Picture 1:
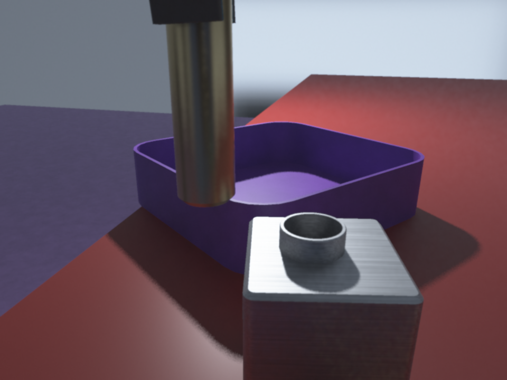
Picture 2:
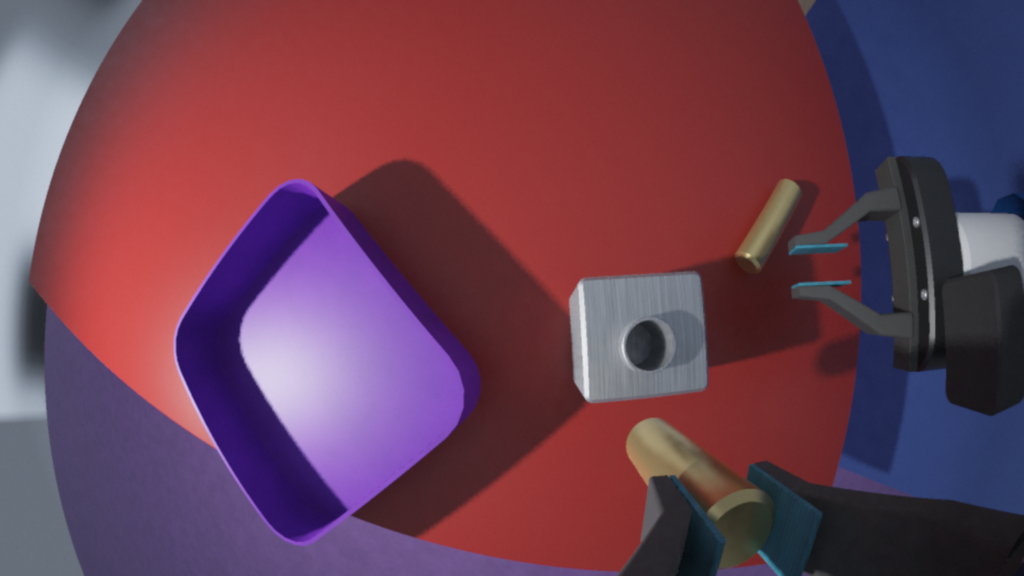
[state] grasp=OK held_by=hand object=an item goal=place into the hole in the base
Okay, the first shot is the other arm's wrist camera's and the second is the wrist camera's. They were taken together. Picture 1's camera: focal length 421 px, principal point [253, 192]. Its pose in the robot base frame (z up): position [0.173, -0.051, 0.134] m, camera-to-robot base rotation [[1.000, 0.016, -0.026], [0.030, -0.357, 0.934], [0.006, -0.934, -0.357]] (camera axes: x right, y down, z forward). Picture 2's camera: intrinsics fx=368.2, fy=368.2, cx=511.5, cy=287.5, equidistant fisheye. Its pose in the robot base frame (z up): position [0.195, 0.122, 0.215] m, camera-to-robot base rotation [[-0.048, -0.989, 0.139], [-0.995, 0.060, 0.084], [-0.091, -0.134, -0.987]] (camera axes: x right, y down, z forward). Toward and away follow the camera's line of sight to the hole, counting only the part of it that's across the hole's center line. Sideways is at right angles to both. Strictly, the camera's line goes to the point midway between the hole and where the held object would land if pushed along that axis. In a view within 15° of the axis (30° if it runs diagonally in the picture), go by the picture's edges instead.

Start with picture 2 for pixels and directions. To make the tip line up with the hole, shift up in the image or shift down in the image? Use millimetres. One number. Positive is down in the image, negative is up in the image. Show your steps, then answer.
Tip at [650, 441], hole at [650, 345]
Gap along the axis ≈ 8.1 mm
Pushed straight in, it lands at [645, 436]
Its miss has a component of 83.6 px down in the image
Scale that way ≈ 2.53 px/mm
Offset = 83.6 / 2.53 = 33.0 mm
Answer: -33.0
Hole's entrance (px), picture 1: [312, 225]
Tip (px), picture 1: [206, 198]
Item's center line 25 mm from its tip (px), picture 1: [203, 127]
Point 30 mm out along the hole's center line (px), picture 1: [318, 140]
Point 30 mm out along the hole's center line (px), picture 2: [675, 347]
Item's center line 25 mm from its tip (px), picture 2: [670, 462]
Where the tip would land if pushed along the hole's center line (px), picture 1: [207, 219]
